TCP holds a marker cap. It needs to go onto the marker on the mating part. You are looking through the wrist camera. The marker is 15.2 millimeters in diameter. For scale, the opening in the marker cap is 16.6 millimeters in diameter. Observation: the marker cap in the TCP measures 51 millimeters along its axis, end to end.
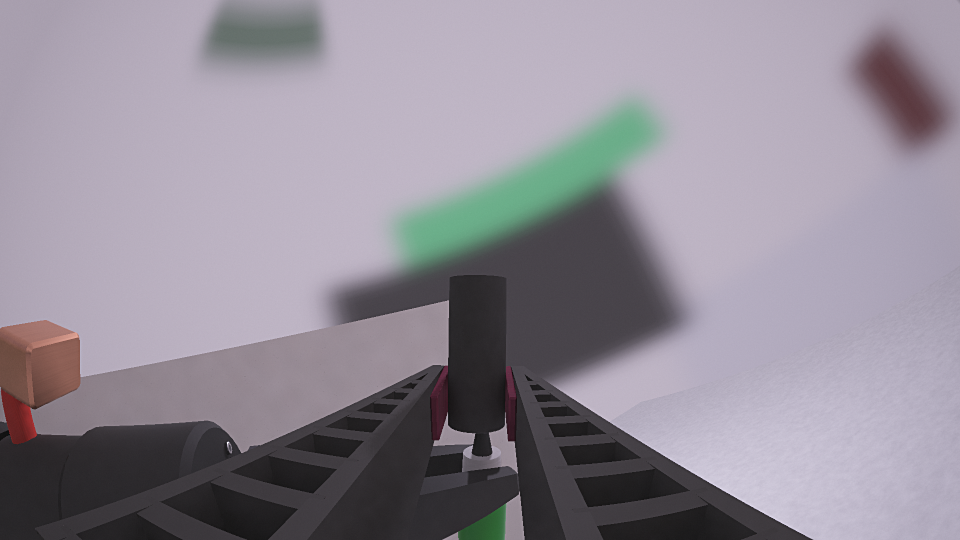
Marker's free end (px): (482, 431)
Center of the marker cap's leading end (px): (476, 425)
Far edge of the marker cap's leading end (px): (476, 417)
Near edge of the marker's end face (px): (482, 434)
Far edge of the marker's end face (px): (482, 429)
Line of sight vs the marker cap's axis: 73°
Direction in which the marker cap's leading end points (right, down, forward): [-0.01, 0.99, -0.13]
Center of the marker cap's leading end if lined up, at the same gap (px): (482, 421)
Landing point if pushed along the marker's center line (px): (476, 435)
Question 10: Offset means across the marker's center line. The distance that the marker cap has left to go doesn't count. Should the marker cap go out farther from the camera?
Yes
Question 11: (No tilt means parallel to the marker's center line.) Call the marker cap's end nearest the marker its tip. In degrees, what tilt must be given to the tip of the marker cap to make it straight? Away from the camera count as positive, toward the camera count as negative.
+5°
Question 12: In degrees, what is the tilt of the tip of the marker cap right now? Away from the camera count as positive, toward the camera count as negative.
-5°
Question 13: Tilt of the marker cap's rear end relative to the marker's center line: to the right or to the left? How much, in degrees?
0°
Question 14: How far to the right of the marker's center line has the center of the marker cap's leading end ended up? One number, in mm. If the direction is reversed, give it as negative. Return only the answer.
-2.0
